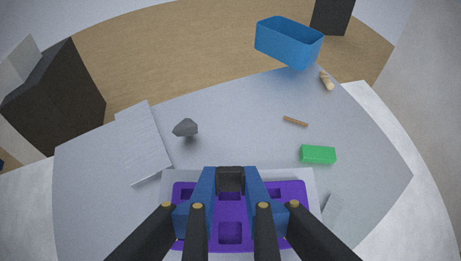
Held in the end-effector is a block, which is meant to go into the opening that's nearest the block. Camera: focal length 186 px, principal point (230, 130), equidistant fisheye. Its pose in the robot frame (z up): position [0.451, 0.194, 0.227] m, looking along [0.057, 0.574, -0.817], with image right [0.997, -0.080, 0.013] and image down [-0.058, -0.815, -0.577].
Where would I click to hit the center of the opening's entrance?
(229, 194)

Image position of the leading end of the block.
(230, 189)

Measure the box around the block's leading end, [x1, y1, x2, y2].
[221, 186, 239, 191]

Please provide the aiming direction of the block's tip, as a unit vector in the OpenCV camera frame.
[0.01, 0.75, 0.67]

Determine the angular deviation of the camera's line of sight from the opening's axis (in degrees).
15

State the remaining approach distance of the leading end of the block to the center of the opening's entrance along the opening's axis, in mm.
Can't tell exactly at this size: probably 17 to 37 mm. A closer look would settle it.

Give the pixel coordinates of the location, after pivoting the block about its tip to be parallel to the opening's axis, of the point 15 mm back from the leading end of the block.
(230, 183)

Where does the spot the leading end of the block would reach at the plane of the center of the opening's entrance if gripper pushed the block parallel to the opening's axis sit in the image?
(229, 199)

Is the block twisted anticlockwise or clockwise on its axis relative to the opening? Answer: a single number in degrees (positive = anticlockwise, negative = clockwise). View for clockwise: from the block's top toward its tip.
0

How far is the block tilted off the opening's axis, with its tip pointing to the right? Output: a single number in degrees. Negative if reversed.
+1

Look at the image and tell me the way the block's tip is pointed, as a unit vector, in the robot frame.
[0.00, -0.23, -0.97]

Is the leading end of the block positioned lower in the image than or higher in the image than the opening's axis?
Lower

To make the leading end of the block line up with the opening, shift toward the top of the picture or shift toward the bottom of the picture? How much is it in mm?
5 mm up

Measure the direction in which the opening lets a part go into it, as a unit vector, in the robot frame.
[0.00, 0.00, -1.00]

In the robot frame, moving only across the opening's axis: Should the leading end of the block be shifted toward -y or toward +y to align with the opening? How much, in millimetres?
5 mm +y

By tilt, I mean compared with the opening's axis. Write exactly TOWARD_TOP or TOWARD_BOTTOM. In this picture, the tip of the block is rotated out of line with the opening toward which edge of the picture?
TOWARD_BOTTOM

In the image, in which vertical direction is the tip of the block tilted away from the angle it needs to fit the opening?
Down

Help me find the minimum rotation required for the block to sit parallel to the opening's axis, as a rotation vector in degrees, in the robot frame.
[13, 0, 0]

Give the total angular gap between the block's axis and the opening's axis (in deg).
13
